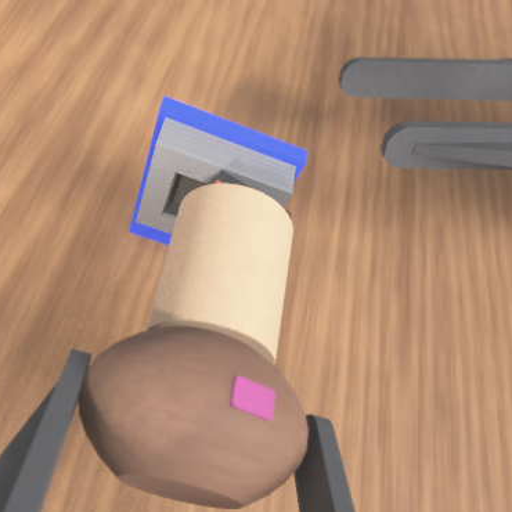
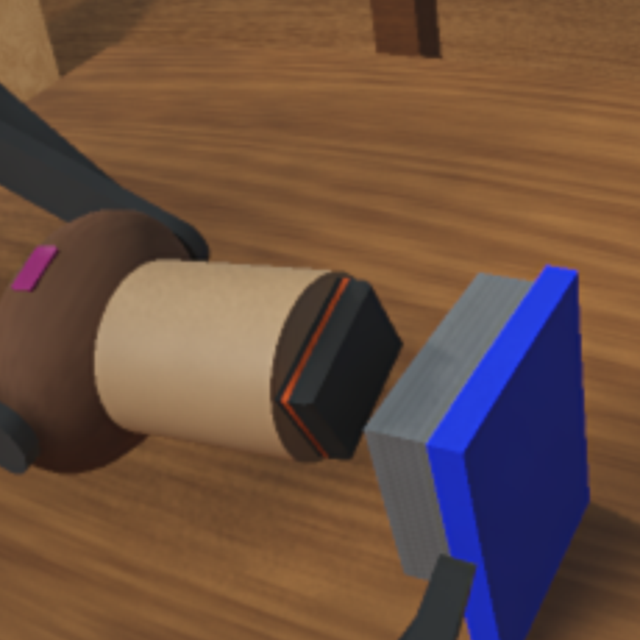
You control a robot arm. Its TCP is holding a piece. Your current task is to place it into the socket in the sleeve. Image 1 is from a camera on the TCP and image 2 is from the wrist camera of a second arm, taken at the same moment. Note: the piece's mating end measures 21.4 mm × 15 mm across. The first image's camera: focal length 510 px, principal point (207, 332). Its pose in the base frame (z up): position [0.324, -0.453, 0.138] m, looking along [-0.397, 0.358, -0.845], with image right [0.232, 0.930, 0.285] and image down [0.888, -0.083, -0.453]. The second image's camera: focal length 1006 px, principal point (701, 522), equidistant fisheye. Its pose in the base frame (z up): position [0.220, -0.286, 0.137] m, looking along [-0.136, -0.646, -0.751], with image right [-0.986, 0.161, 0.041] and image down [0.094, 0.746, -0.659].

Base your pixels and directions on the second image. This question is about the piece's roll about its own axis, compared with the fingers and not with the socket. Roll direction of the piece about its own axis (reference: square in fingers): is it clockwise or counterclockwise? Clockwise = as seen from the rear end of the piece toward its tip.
Clockwise
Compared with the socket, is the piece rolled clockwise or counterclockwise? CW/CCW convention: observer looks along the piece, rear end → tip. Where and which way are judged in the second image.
Clockwise
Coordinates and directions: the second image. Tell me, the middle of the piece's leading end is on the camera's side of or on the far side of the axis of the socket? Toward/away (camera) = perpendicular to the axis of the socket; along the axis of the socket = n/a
Camera's side
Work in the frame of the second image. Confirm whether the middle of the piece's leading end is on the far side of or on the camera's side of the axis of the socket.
Camera's side
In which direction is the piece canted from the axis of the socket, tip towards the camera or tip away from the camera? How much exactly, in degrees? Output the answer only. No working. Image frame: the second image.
Towards, 2°
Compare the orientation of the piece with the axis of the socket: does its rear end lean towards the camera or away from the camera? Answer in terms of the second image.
Away
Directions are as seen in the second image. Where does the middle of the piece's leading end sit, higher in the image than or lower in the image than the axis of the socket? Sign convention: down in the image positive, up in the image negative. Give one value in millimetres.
-4.8
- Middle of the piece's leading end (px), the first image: (239, 205)
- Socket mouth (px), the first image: (208, 209)
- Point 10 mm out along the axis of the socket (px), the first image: (202, 235)
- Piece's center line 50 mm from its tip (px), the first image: (201, 391)
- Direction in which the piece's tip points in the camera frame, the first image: [0.18, -0.87, 0.45]
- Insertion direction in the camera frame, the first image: [0.18, -0.84, 0.51]
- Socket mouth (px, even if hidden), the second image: (440, 421)
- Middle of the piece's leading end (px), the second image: (361, 371)
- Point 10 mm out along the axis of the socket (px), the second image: (383, 409)
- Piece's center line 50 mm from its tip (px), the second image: (117, 341)
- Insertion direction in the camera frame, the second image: [0.96, 0.22, -0.14]
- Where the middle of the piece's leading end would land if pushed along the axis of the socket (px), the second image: (409, 381)
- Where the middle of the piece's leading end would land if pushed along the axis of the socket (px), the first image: (243, 183)
